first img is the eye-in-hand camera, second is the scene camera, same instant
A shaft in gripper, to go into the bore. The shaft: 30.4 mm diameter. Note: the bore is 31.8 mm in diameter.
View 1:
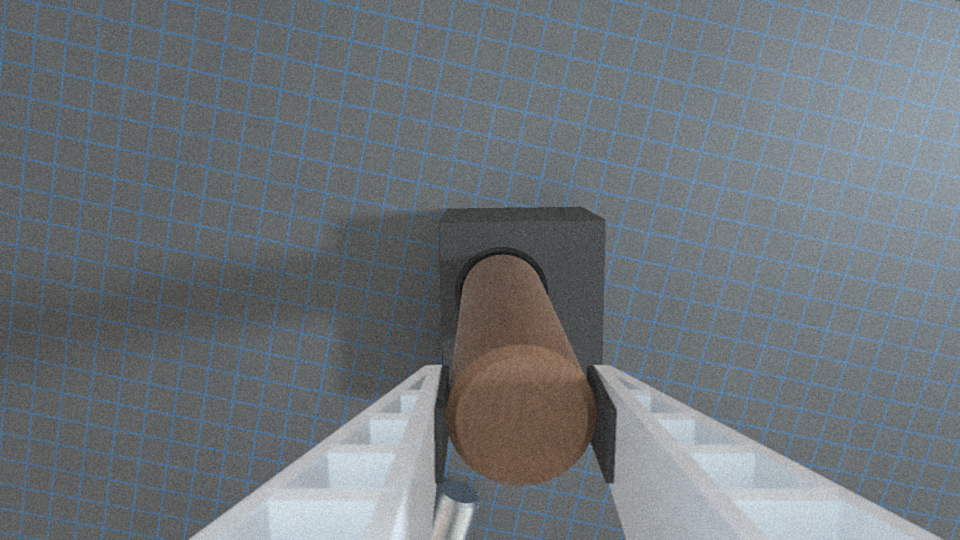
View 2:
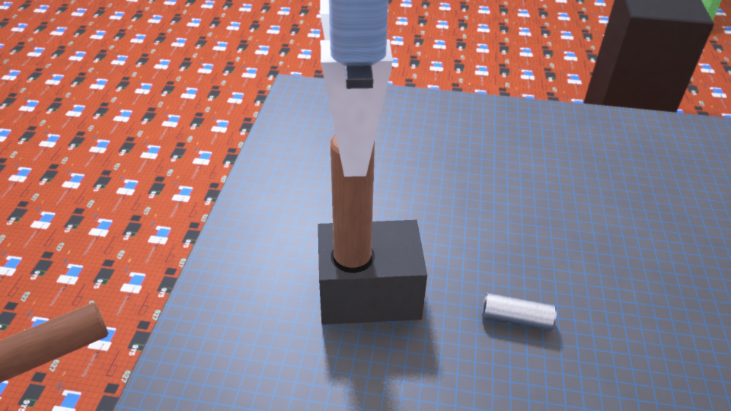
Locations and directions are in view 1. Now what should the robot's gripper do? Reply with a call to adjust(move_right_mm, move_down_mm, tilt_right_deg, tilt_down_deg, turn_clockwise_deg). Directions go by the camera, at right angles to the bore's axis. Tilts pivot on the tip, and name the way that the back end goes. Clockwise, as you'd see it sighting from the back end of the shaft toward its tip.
adjust(-0.3, 0.2, 0, 0, 0)
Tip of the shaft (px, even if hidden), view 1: (502,293)
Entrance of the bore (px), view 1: (501,293)
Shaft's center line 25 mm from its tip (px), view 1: (504,309)
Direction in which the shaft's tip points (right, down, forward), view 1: [0.00, -0.18, 0.98]
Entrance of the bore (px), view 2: (352,256)
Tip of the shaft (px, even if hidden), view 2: (352,254)
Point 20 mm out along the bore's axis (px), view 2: (352,239)
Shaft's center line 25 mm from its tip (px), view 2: (352,233)
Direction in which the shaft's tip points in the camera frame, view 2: [-0.01, 0.73, 0.69]
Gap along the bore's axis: 1.3 mm
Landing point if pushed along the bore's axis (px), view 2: (352,256)
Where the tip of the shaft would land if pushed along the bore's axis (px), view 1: (502,292)
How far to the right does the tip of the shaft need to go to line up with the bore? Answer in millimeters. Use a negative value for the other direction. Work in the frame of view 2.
0.2
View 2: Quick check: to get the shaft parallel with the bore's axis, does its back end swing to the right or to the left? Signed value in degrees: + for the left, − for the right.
0
